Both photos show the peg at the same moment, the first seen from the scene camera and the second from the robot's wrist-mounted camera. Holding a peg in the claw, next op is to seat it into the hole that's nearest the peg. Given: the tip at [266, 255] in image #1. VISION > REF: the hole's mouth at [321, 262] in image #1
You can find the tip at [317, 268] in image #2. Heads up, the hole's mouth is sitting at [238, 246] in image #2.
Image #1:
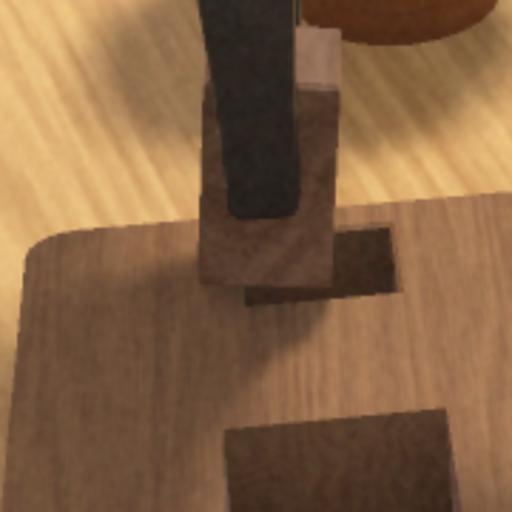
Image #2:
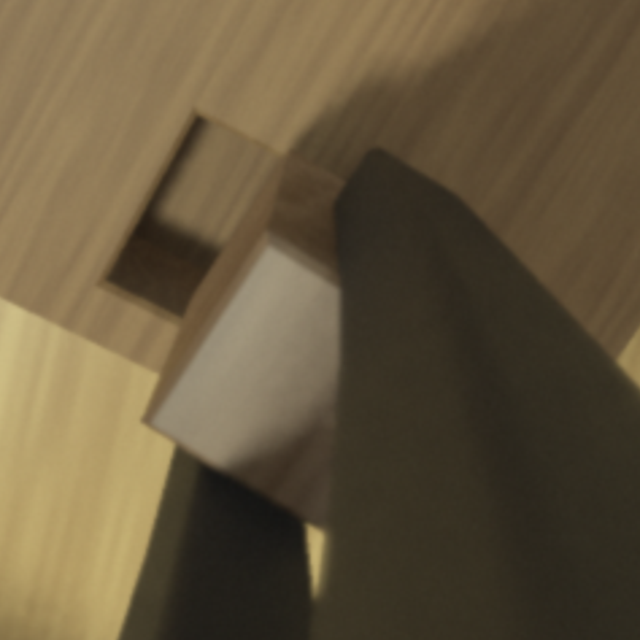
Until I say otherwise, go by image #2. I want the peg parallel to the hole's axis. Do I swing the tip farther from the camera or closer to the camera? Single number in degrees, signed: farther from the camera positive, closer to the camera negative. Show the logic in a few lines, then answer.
Tip at [317, 268]
30 mm back along its center line: [305, 379]
If it were straight, that would be at [330, 410]
The difference has a component of 29.6 px closer to the camera
At about 11.06 px/mm, that's 29.6 / 11.06 = 2.7 mm
Its tail end leans asin(2.7 / 30) = 5° that way, so its tip points farther from the camera
=> -5
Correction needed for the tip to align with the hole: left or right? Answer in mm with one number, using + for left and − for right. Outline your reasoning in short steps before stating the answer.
Tip at [317, 268], hole at [238, 246]
Gap along the axis ≈ 3.6 mm
Pushed straight in, it lands at [316, 255]
Its miss has a component of 78.4 px right
Scale that way ≈ 9.27 px/mm
Offset = 78.4 / 9.27 = 8.5 mm
=> 8.5
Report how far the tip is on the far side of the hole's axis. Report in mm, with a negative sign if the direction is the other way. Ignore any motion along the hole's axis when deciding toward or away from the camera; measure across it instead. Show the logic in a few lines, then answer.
Image #2: tip at [317, 268], hole at [238, 246]
Image #1: tip at [266, 255], hole at [321, 262]
Let g be the gap along the axis, d the offset away from image #2's camera, and s the offset to the right in image #2
s ≈ 8.5 mm
In image #2 it looks 1.7 mm out along the axis: 0.37 g + 0.93 d - 0.08 s = 1.7
In image #1 it looks 1.7 mm out along the axis: 0.88 g + 0.41 d - 0.23 s = 1.7
Solving: g = 3.6 mm, d = 1.1 mm
=> 1.1
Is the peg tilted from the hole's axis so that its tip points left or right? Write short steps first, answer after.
Tip at [317, 268]
30 mm back along its center line: [305, 379]
If it were straight, that would be at [330, 410]
The difference has a component of 24.8 px left
At about 12.3 px/mm, that's 24.8 / 12.3 = 2.0 mm
Its tail end leans asin(2.0 / 30) = 4° that way, so its tip points right
=> Right
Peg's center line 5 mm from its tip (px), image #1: [267, 225]
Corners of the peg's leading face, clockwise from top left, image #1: [208, 224], [327, 227], [325, 288], [202, 285]
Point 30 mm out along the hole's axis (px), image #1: [308, 77]
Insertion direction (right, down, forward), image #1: [0.03, 0.94, 0.34]
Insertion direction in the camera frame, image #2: [-0.03, -0.29, 0.96]
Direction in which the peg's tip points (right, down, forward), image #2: [0.04, -0.20, 0.98]
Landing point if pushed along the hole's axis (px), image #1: [267, 277]
